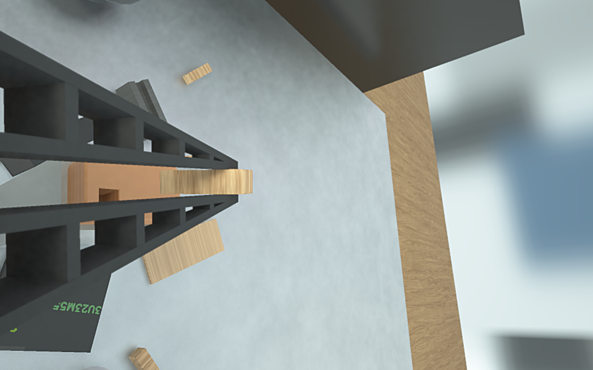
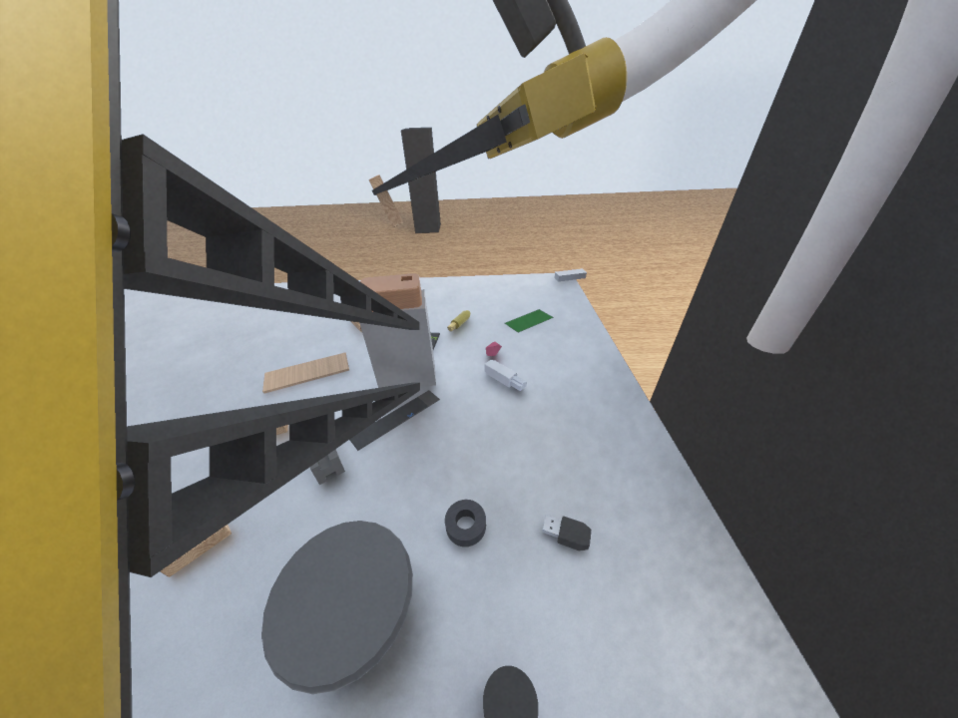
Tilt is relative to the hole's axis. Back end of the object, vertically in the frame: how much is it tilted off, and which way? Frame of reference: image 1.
15°, down

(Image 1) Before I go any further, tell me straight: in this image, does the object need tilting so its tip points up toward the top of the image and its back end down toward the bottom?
No

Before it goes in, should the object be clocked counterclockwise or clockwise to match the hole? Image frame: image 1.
clockwise

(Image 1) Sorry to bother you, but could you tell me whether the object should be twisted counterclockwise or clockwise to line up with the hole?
Clockwise

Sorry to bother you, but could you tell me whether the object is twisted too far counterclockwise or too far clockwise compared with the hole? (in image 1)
Counterclockwise

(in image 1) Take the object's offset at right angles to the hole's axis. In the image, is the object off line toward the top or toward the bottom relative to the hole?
Toward the bottom

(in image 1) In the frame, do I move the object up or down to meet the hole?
up

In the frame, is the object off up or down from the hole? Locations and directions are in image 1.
down

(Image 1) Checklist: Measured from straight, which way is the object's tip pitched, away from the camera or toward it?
The tip is pitched 16° toward the camera.
